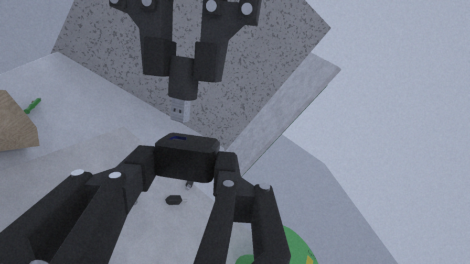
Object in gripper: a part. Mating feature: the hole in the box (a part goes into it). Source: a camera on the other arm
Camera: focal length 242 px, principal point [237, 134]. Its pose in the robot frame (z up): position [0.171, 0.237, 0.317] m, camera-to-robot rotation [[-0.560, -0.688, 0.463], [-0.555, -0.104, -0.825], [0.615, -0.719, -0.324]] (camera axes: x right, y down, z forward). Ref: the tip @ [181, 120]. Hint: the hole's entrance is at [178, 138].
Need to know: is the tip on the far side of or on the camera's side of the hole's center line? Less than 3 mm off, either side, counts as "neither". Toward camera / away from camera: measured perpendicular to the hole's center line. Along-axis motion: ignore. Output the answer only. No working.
neither

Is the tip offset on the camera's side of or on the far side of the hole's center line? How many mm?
1.1 mm to the far side

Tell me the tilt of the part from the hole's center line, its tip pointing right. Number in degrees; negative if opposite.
-1

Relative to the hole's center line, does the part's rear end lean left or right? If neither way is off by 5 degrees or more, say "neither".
neither

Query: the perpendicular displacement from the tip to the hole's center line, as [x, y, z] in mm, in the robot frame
[-0.4, 1.3, -0.2]

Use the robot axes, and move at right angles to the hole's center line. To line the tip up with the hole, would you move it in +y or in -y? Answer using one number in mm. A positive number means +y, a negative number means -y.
1.3

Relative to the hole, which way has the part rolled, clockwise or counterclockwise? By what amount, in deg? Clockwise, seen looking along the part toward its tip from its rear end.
Unclear from this view: probably between 33 degrees clockwise and 2 degrees clockwise. I'd look again from closer, or from another side.

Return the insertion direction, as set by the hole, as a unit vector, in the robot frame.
[-0.48, -0.26, -0.84]
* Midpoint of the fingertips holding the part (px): [183, 78]
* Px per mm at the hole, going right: 1.9
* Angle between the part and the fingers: 3 degrees
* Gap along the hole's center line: 9.8 mm
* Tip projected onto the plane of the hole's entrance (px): [180, 137]
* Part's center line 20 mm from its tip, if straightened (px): [182, 81]
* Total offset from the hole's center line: 1.4 mm
